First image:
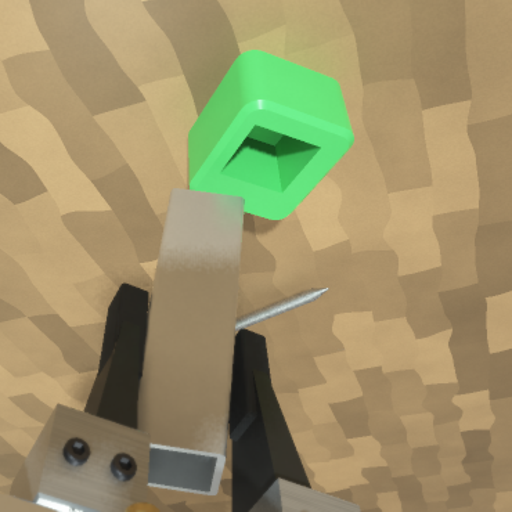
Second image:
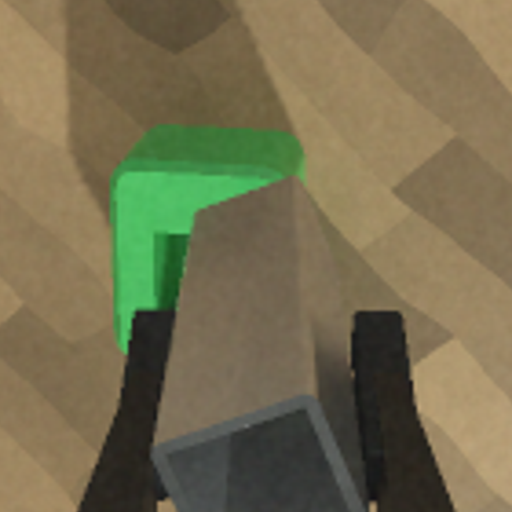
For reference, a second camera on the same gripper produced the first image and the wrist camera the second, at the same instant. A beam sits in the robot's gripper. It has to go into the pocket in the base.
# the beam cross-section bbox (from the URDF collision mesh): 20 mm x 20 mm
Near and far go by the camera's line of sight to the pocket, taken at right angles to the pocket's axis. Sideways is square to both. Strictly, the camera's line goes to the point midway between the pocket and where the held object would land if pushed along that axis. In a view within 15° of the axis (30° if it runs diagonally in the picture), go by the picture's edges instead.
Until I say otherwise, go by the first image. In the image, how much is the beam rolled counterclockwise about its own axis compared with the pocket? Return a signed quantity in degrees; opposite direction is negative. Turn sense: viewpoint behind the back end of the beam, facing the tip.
+22
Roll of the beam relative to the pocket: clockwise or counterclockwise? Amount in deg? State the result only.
Counterclockwise, 22 degrees
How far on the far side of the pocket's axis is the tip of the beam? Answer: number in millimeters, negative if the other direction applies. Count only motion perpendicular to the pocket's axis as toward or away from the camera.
+6.4
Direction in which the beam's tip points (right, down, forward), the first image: [0.13, -0.67, 0.73]
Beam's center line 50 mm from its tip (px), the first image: (183, 382)
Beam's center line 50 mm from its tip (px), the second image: (263, 400)
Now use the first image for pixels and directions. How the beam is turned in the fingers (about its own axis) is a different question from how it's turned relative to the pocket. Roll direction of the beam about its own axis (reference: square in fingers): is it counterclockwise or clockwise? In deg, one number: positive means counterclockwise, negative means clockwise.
+22
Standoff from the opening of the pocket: 13.4 mm
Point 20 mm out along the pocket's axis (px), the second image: (184, 337)
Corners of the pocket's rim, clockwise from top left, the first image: (255, 124), (321, 147), (282, 193), (219, 173)
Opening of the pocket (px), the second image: (207, 286)
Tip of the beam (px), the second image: (265, 243)
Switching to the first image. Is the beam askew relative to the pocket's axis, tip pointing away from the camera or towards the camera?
Away
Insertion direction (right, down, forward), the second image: [0.16, -0.25, 0.95]
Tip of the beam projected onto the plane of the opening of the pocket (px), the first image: (203, 182)
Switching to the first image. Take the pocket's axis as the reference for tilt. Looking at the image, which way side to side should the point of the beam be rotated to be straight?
Left
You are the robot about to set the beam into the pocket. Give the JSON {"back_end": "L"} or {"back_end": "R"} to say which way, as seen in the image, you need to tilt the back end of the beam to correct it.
{"back_end": "R"}
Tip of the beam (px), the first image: (205, 217)
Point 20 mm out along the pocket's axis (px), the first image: (277, 215)
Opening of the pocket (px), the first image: (269, 160)
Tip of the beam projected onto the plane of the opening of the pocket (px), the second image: (276, 214)
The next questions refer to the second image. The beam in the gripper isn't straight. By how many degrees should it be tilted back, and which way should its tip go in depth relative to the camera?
3°, tip toward the camera
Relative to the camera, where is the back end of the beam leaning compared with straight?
Toward the camera
